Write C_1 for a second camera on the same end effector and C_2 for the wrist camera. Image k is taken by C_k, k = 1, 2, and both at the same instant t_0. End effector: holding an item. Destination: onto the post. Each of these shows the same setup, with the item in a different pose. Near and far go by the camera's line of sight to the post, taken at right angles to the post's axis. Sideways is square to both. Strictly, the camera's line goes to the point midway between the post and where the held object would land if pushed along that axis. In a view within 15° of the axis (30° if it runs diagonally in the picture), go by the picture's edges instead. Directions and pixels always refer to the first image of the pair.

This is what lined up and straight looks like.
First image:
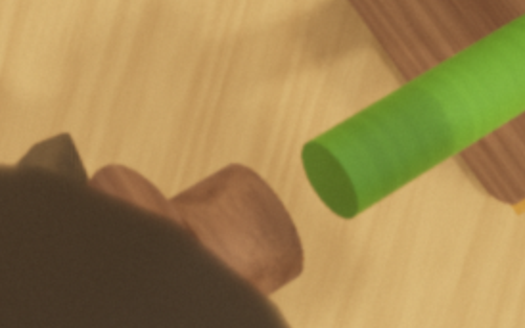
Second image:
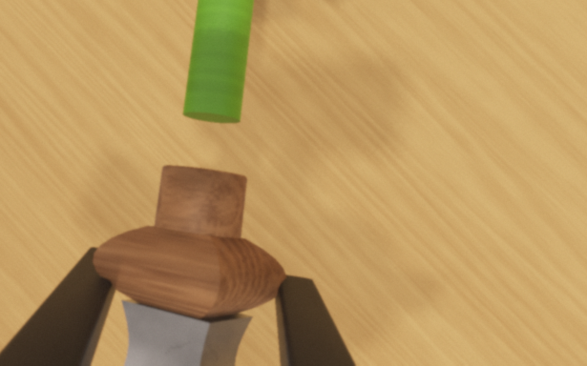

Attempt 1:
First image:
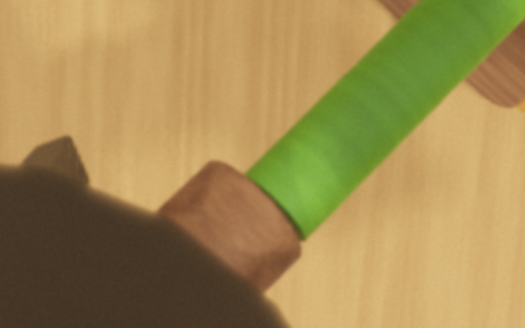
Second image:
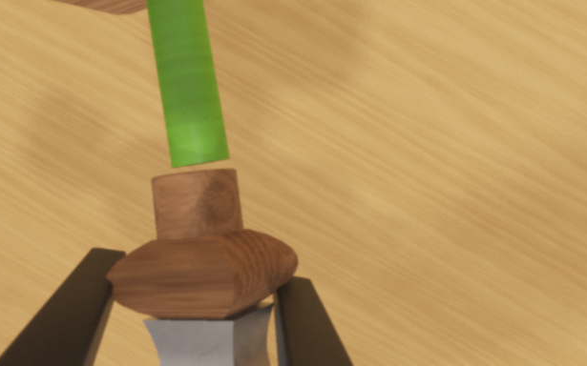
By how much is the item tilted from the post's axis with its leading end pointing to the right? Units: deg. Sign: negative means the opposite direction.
1
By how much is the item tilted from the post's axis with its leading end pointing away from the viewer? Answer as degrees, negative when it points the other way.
4
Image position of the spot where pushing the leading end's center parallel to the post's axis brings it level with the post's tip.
(264, 198)
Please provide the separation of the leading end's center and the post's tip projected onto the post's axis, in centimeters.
0.15 cm
